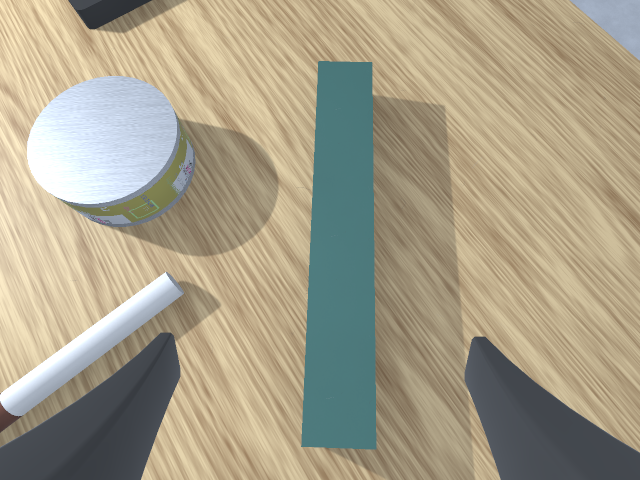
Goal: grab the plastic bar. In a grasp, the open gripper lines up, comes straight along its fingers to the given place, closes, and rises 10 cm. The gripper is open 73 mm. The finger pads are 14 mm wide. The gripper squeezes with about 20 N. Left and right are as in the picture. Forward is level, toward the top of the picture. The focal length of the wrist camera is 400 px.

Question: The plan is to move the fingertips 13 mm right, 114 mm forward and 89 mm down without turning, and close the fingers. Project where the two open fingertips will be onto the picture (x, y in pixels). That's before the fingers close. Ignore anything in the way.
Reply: (279, 148) and (411, 149)

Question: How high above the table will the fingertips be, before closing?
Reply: 38 mm

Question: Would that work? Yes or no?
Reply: No

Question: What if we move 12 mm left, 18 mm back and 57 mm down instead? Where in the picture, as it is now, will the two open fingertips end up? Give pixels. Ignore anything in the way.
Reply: (192, 411) and (389, 414)

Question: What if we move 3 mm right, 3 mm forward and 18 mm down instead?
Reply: (209, 347) and (455, 350)
